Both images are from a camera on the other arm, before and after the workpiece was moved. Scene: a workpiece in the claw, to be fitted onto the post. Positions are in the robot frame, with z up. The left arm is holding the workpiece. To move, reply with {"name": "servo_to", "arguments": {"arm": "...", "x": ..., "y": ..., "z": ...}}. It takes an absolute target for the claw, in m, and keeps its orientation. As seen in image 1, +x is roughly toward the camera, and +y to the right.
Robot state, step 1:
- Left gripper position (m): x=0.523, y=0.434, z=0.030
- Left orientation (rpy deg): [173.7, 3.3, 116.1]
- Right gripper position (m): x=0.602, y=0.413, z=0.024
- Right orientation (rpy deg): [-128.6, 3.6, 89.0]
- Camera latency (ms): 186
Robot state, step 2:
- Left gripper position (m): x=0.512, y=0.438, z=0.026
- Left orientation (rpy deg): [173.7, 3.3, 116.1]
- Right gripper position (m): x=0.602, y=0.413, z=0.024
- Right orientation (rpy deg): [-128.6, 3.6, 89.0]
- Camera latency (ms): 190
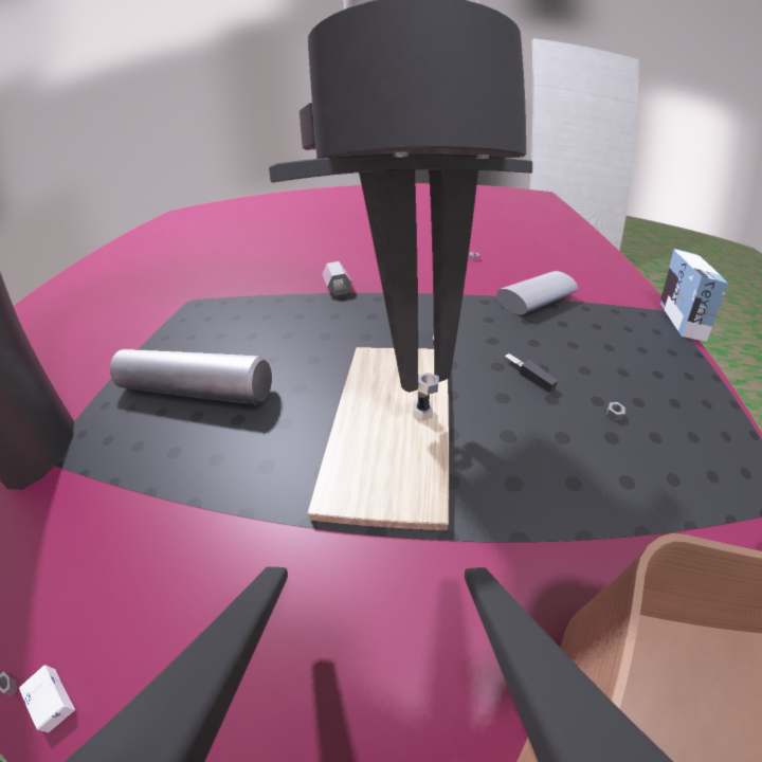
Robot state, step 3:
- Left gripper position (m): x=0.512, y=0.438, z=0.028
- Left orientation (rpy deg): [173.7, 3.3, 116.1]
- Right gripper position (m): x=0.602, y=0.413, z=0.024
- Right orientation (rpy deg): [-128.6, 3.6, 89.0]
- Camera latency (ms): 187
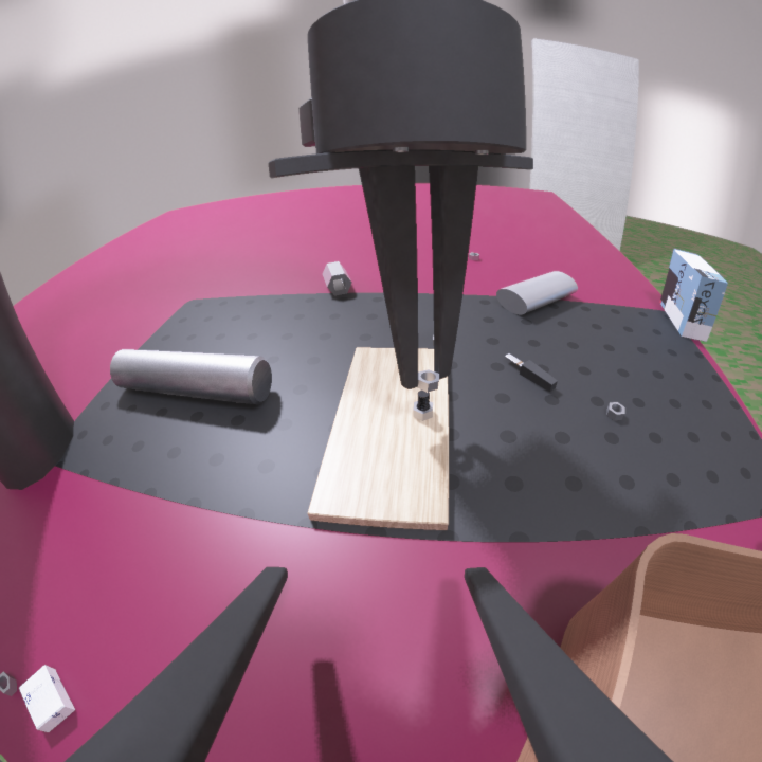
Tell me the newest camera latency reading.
187 ms
